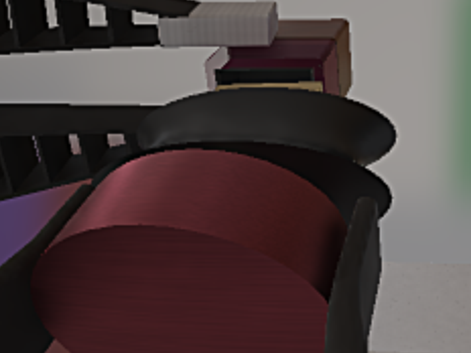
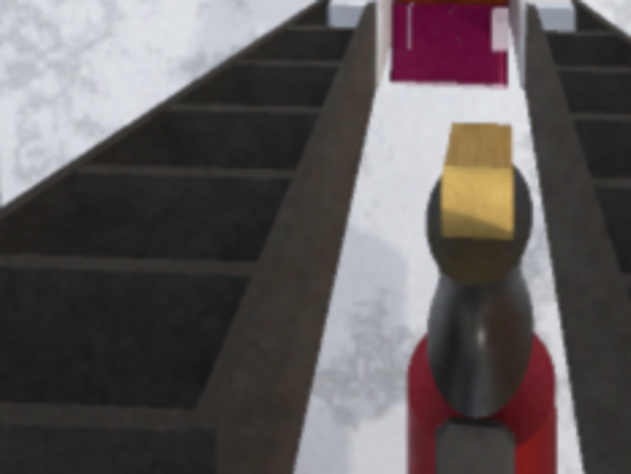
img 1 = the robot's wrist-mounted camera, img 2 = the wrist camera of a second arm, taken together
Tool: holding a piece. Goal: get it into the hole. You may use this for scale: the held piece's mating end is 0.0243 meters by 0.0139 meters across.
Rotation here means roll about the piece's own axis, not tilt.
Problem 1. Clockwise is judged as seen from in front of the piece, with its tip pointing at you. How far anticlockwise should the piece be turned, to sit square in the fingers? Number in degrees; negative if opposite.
0
